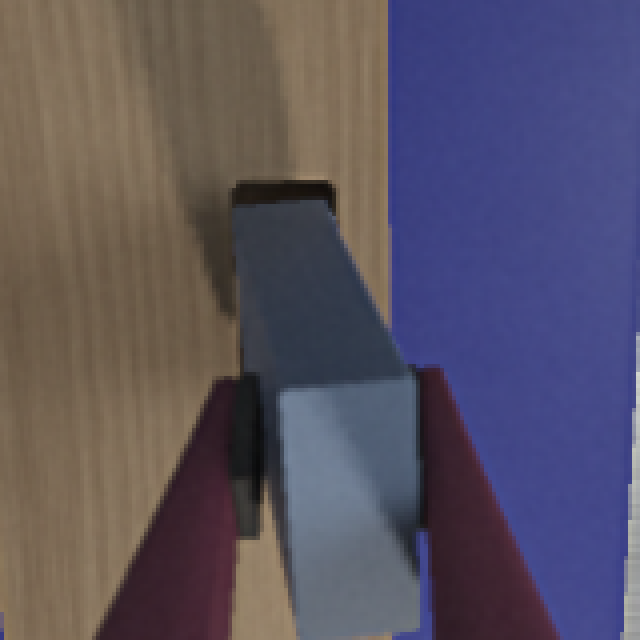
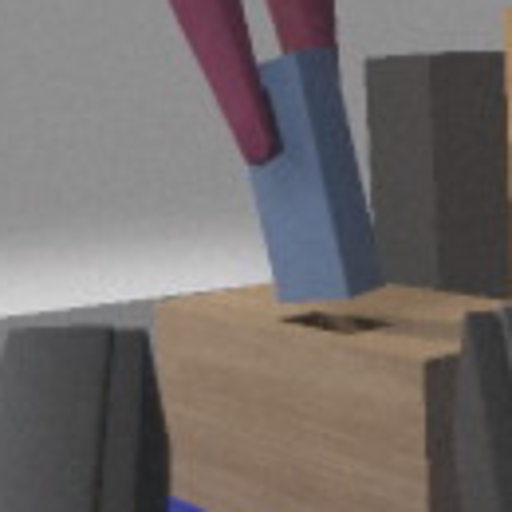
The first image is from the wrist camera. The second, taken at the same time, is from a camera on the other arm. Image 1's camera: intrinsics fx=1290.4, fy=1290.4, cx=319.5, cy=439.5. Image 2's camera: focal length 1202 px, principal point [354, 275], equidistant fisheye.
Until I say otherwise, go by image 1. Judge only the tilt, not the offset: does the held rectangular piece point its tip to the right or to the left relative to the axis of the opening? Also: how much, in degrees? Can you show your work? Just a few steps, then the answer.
Tip at [284, 302]
50 mm back along its center line: [344, 488]
If it were straight, that would be at [290, 416]
The difference has a component of 54.9 px to the right
At about 10.92 px/mm, that's 54.9 / 10.92 = 5.0 mm
Its back end leans asin(5.0 / 50) = 6° that way, so its tip points to the left
=> Left, 6 deg
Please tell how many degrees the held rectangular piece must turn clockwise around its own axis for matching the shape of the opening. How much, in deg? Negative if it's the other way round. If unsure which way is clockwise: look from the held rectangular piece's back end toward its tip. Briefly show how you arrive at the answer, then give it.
Across its tip, its midline runs from [239, 307] to [329, 298]
Matched to the opening, that would run from [239, 305] to [330, 300]
So it's rolled about 2° anticlockwise
=> 2
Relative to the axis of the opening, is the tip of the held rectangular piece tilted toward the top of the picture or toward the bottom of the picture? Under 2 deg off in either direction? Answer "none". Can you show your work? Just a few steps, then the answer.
Tip at [284, 302]
50 mm back along its center line: [344, 488]
If it were straight, that would be at [290, 416]
The difference has a component of 75.6 px toward the bottom of the picture
At about 10.37 px/mm, that's 75.6 / 10.37 = 7.3 mm
Its back end leans asin(7.3 / 50) = 8° that way, so its tip points toward the top of the picture
=> Up
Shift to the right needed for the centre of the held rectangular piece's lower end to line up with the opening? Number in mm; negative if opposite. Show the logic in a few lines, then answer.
Tip at [284, 302], opening at [286, 288]
Gap along the axis ≈ 6.1 mm
Pushed straight in, it lands at [284, 293]
Its miss has a component of 2.0 px to the left
Scale that way ≈ 7.6 px/mm
Offset = 2.0 / 7.6 = 0.3 mm
=> 0.3
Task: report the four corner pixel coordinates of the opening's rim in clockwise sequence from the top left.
[230, 182], [335, 179], [339, 388], [240, 391]
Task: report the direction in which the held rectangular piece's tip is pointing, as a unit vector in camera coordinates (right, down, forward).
[-0.14, -0.44, 0.89]
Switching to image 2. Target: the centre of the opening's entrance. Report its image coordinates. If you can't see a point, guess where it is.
[333, 322]
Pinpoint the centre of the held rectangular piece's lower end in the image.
[331, 295]
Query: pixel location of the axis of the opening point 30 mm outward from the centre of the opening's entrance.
[326, 192]
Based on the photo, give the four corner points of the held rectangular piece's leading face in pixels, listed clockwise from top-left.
[277, 304], [314, 292], [386, 286], [349, 299]
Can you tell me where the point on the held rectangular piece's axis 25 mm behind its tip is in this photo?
[307, 189]
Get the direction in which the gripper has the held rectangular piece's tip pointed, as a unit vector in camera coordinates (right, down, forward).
[0.22, 0.97, 0.11]
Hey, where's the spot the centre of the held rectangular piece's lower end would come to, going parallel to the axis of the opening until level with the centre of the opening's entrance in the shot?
[332, 321]
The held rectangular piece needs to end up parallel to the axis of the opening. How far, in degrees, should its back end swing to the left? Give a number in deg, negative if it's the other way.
-10
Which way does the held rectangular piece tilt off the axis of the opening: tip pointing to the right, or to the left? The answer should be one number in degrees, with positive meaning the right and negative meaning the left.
10
